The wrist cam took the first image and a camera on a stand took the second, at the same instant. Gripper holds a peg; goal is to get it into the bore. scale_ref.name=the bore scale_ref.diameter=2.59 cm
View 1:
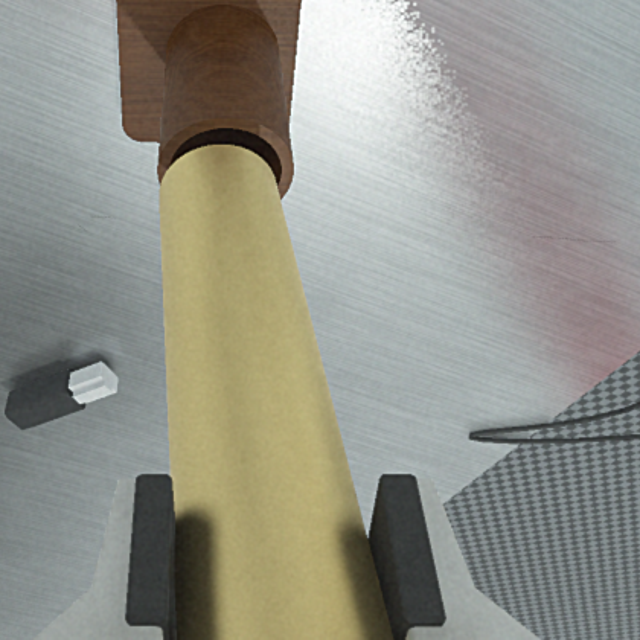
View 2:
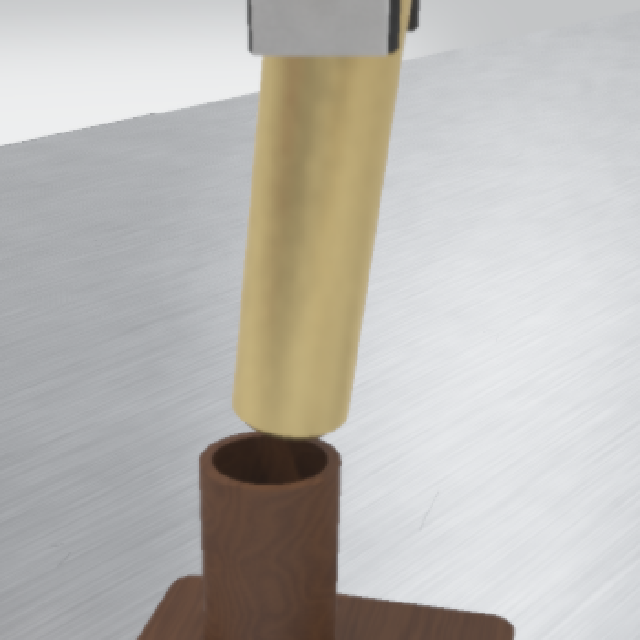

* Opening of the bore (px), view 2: (269, 459)
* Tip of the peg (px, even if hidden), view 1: (217, 189)
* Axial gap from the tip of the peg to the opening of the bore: 10.0 mm
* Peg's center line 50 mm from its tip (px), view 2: (316, 190)
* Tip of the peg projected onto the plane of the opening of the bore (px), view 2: (288, 456)
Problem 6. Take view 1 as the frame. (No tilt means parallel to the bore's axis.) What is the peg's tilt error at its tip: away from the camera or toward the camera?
The tip is off by 7° away from the camera.
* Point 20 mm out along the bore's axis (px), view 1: (226, 235)
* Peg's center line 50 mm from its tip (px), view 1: (243, 366)
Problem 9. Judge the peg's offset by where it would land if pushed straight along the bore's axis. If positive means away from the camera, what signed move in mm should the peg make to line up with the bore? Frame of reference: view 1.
+3.9 mm
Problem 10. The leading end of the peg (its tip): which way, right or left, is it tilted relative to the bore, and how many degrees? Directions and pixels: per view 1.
Left, 5°
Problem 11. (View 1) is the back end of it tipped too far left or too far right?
right
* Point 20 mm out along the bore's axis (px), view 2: (270, 374)
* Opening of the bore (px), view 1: (225, 172)
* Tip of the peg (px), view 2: (289, 415)
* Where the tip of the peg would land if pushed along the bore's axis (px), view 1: (217, 159)
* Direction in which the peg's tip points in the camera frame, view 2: [-0.05, 0.82, 0.57]
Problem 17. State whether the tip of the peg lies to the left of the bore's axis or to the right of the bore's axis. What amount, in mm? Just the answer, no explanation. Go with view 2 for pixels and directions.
Right, 4.2 mm
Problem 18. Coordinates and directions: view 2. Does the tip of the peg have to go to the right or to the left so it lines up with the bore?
Left
